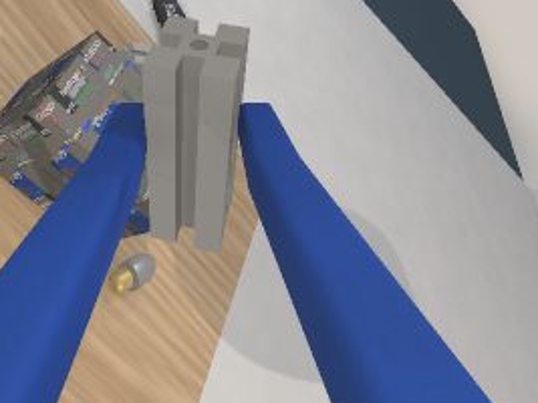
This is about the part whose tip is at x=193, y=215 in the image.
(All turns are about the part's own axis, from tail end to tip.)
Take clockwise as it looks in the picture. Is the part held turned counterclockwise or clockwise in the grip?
Clockwise

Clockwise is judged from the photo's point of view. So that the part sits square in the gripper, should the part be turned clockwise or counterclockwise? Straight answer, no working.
Counterclockwise

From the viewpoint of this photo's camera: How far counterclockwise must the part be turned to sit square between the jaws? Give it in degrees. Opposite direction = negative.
14
